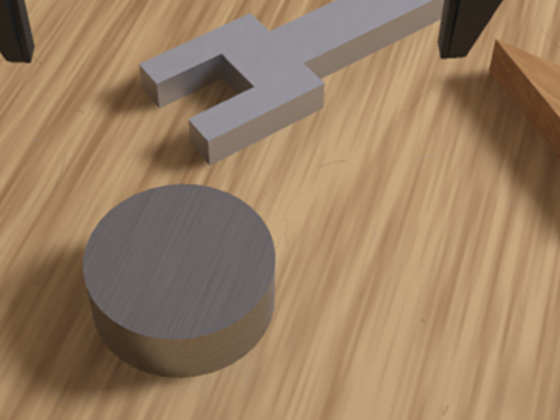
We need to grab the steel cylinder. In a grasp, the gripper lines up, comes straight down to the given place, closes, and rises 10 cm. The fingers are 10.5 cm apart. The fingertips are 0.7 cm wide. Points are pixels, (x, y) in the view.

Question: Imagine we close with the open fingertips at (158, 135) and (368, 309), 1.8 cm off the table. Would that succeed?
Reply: No
